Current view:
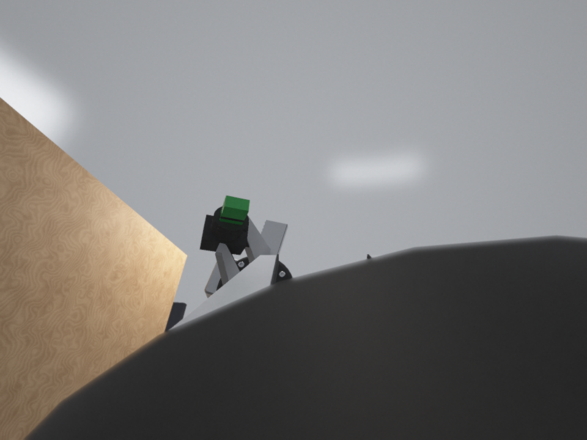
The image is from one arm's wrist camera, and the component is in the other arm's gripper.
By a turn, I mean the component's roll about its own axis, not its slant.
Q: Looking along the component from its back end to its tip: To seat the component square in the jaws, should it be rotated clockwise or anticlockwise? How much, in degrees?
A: Anticlockwise, 14 degrees

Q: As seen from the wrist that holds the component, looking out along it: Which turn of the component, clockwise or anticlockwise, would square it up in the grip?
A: Anticlockwise

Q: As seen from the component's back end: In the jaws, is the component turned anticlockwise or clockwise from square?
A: Clockwise
